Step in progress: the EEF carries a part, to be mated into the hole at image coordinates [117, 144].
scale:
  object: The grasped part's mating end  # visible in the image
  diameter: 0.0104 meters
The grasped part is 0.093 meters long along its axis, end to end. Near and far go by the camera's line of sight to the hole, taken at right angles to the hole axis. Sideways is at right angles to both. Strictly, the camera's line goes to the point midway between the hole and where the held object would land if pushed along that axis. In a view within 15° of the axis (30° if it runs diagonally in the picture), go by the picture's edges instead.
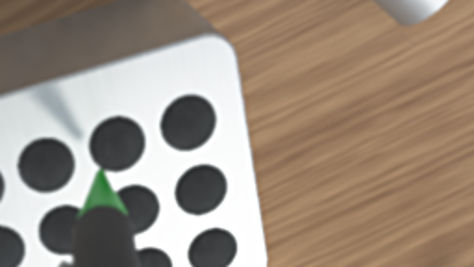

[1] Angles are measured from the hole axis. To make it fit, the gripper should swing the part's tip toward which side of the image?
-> Left
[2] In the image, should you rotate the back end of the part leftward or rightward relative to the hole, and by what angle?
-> Rightward, 5.8°
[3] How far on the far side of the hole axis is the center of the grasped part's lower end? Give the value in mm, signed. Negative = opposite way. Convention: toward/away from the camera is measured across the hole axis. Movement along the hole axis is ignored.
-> 1
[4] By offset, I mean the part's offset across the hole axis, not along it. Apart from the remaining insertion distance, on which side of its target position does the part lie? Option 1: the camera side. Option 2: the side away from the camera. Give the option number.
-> 2
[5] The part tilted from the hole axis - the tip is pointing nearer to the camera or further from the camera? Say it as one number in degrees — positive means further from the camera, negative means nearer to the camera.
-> 6.7
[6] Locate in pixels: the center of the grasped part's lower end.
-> (100, 173)
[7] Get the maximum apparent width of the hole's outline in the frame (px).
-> 60 px
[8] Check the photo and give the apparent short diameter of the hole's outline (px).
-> 56 px
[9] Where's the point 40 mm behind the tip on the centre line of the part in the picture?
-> (104, 249)
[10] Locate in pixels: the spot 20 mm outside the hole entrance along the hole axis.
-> (135, 181)
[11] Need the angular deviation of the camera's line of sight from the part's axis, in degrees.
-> 17.7 degrees
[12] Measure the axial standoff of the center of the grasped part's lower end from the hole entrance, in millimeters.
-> 7 mm
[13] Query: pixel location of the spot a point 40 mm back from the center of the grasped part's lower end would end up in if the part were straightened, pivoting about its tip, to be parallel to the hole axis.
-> (137, 263)
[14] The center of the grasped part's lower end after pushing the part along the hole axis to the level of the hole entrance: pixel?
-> (94, 161)
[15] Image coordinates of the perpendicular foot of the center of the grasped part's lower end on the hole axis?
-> (123, 156)
